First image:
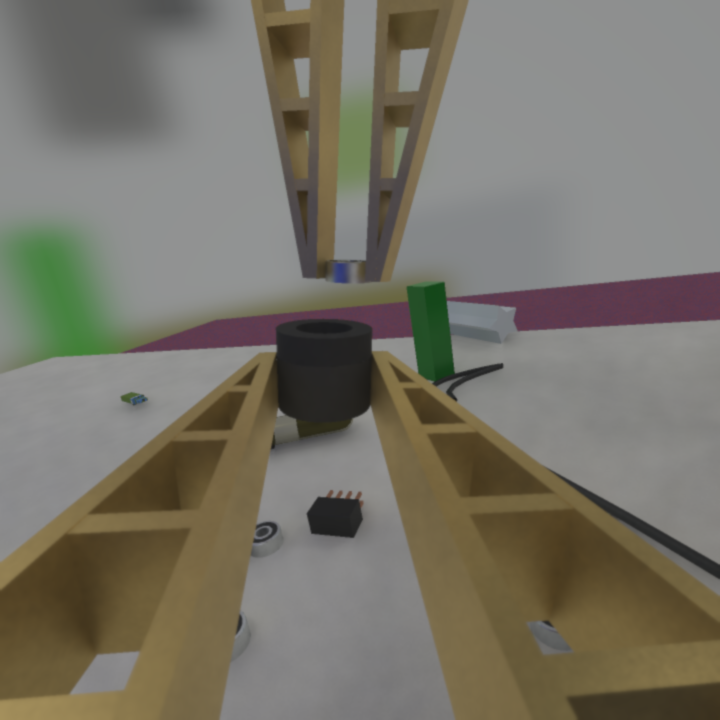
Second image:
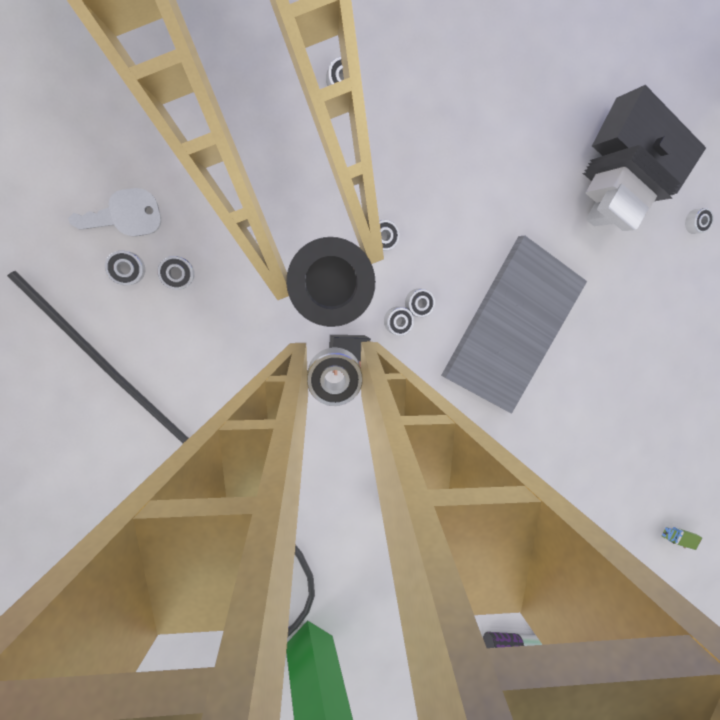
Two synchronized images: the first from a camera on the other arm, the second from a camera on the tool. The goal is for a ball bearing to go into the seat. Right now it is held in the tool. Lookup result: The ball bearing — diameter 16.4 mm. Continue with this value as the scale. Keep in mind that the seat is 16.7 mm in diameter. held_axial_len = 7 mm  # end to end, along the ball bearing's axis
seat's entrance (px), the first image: (324, 327)
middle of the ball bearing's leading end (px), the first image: (349, 281)
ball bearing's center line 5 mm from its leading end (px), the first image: (349, 266)
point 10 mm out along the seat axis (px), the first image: (324, 293)
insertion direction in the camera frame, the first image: [-0.02, 0.96, 0.28]
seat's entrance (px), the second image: (331, 283)
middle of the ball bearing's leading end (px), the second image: (334, 373)
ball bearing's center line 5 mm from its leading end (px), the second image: (334, 378)
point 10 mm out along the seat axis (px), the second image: (331, 286)
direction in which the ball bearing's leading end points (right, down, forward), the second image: [-0.08, -0.27, 0.96]
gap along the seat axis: 11.2 mm
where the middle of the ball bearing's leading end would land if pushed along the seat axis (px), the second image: (333, 363)
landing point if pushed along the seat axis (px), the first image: (348, 313)
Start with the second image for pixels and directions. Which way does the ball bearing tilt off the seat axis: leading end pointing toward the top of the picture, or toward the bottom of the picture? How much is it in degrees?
0°
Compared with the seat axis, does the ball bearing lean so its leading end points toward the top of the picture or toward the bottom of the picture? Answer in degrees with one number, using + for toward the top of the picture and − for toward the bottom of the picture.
0
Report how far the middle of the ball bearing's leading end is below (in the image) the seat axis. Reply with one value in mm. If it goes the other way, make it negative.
26.5
